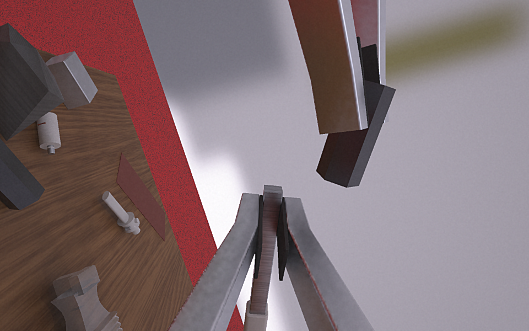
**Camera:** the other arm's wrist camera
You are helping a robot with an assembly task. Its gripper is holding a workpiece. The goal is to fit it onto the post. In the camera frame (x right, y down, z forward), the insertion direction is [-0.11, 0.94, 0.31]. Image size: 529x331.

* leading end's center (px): (336, 178)
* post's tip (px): (273, 188)
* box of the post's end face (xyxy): [263, 184, 283, 193]
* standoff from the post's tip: 8.8 mm
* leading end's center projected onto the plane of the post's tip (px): (333, 194)
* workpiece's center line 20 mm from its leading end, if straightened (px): (344, 140)
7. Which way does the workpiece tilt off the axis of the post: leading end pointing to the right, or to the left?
left
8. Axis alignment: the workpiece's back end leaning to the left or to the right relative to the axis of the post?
right
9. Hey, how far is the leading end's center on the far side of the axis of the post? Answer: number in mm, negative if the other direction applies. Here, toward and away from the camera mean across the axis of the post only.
7.0
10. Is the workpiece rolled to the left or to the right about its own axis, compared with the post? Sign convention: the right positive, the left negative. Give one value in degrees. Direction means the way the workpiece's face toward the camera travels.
-20
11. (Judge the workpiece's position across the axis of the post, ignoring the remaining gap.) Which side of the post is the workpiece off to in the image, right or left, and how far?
Right, 30.8 mm
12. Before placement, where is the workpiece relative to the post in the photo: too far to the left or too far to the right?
It's too far to the right.
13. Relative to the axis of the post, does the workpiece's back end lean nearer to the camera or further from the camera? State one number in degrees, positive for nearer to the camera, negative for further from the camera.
-2
